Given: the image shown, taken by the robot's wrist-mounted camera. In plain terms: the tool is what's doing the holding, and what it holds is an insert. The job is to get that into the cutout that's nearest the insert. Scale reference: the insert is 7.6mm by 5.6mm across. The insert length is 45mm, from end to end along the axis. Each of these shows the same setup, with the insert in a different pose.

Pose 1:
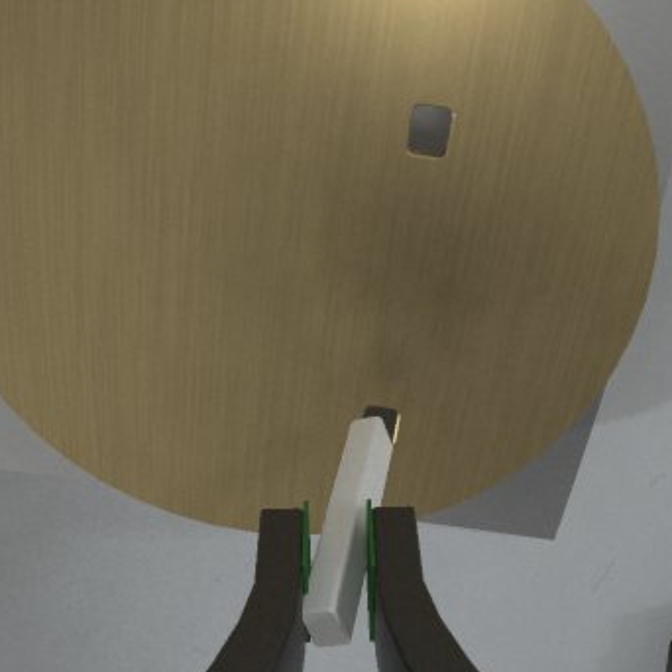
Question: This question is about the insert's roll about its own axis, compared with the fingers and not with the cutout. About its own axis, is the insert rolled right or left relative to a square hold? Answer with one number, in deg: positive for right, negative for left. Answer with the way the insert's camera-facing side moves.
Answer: -19
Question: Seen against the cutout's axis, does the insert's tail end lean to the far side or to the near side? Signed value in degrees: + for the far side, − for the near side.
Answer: +3
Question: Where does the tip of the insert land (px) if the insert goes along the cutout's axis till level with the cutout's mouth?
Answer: (374, 399)

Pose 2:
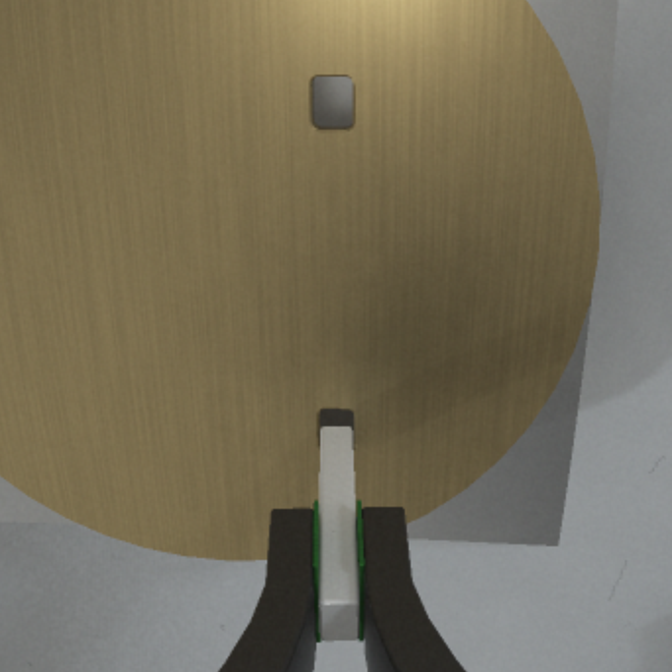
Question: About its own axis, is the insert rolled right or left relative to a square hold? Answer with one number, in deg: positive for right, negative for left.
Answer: 0
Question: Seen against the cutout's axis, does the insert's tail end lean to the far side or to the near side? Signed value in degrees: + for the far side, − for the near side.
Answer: +2
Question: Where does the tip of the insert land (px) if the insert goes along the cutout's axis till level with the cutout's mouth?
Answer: (337, 439)

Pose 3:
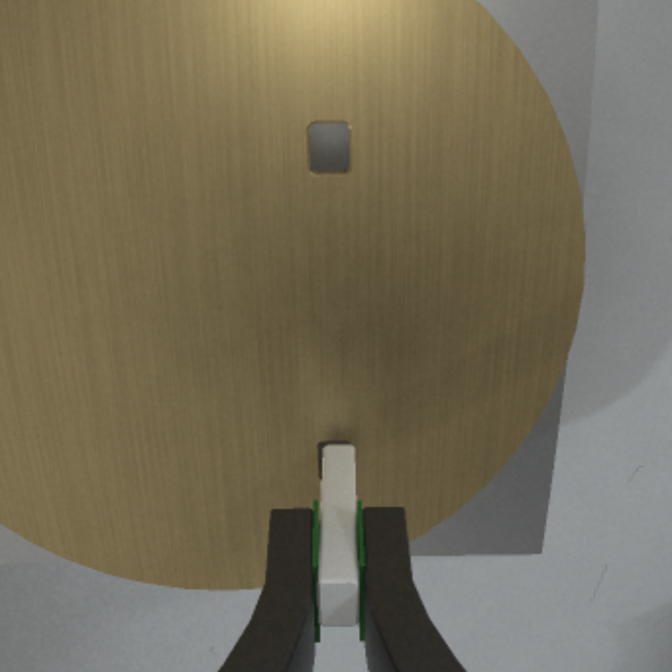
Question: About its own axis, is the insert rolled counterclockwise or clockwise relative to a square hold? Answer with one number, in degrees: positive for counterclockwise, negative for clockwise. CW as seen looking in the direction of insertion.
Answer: 0
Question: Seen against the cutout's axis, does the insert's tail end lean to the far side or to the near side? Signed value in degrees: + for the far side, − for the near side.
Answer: -7
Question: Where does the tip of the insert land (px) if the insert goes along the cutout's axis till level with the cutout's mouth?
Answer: (339, 454)

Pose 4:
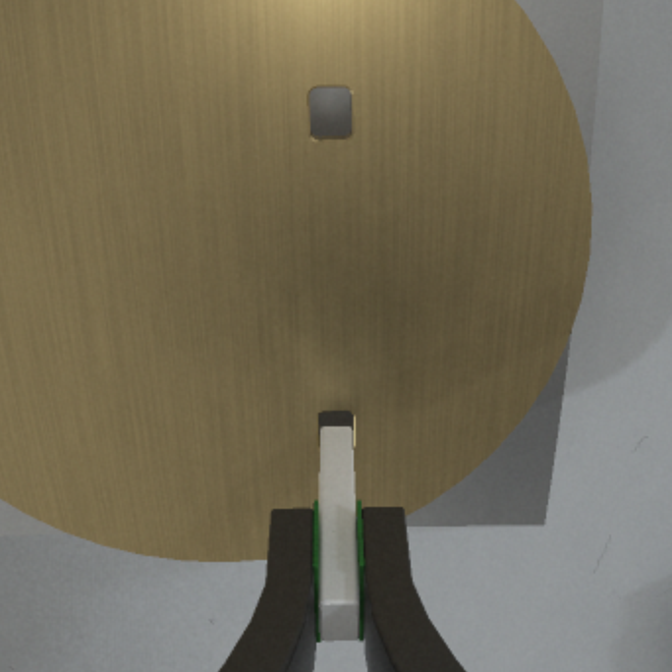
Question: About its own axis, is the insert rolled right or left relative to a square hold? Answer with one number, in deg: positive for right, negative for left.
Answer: 0
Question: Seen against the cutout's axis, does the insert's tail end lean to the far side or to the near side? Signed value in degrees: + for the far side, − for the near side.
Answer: 0
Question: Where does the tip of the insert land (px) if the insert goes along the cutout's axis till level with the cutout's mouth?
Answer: (336, 432)

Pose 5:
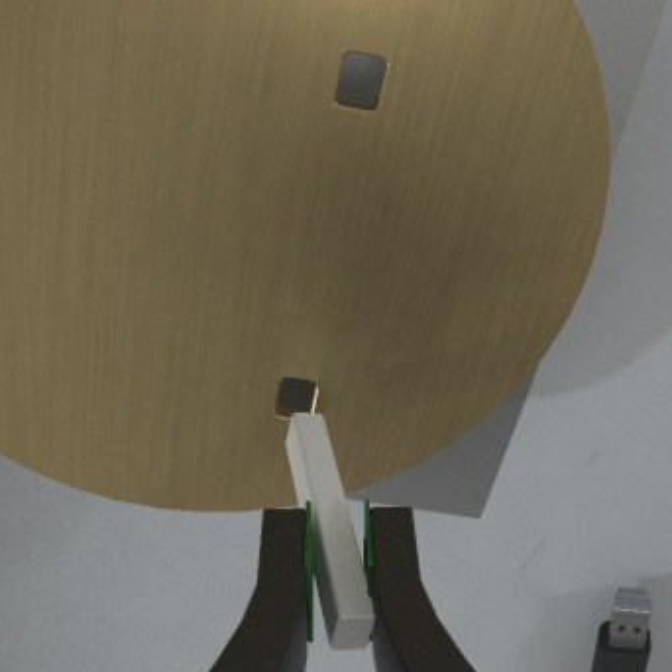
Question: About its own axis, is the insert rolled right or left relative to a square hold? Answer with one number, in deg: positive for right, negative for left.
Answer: +13
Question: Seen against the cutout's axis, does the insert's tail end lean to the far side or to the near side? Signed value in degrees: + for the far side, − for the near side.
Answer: +2
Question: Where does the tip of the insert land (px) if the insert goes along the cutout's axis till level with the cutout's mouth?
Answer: (304, 416)

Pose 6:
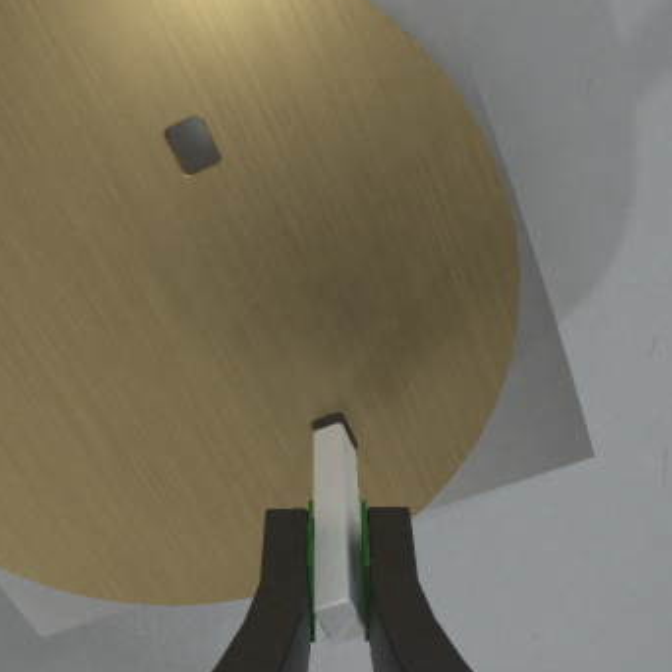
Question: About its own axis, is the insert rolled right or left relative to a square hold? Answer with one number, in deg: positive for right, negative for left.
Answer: -21
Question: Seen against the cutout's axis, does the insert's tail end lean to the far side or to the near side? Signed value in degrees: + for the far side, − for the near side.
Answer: 0
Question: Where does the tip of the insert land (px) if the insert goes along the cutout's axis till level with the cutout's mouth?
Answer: (334, 434)

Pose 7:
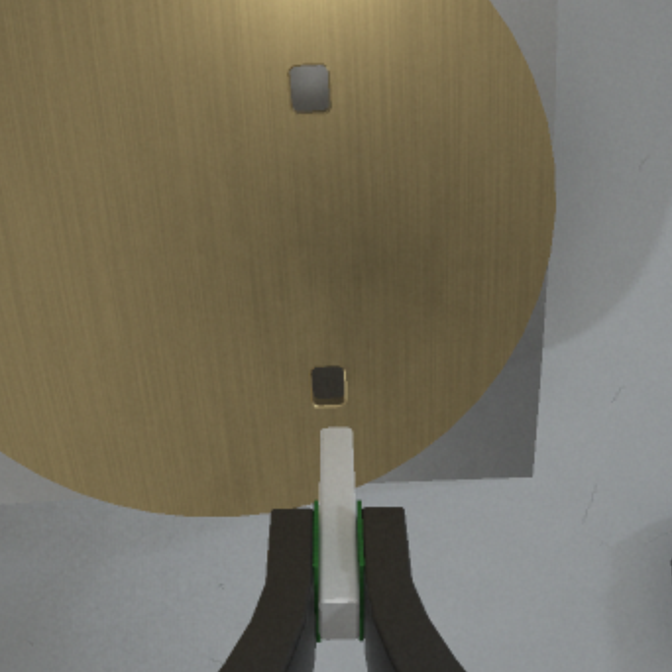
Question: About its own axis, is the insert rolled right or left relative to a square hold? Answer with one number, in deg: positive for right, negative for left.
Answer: 0
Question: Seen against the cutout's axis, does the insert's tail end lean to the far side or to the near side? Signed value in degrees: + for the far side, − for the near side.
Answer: 0
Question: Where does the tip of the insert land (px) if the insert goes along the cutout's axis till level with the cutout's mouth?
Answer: (335, 394)

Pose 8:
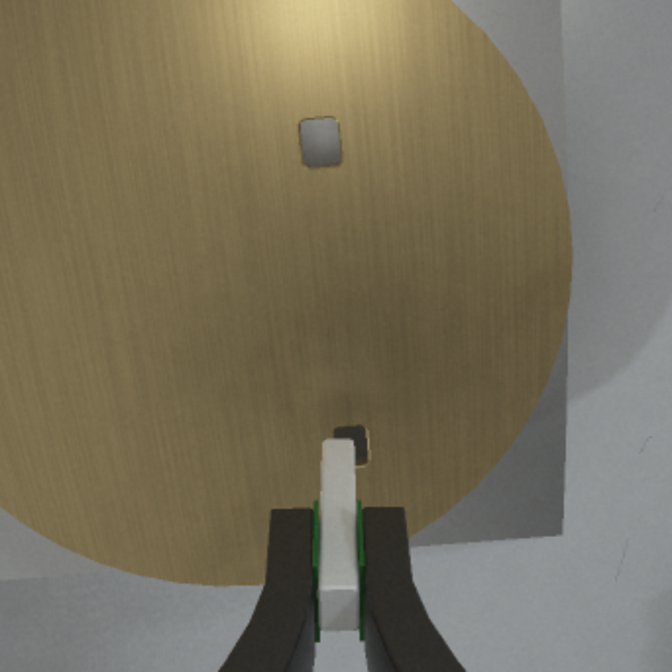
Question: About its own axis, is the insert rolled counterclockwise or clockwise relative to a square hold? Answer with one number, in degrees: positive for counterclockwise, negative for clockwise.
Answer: 0
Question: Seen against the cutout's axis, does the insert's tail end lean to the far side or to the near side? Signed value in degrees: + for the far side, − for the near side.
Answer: 0
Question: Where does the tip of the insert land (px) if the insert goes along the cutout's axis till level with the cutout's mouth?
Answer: (338, 432)
